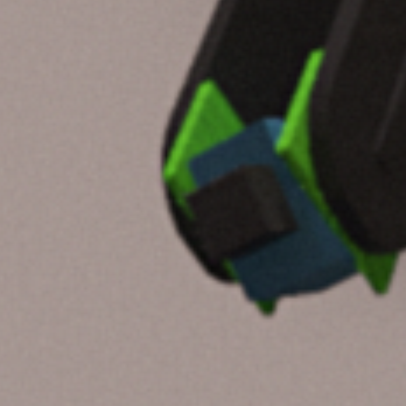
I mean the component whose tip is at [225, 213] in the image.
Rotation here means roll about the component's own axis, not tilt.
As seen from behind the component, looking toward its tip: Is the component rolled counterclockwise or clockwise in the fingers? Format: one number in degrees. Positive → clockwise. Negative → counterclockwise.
+14
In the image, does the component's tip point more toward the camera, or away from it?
toward
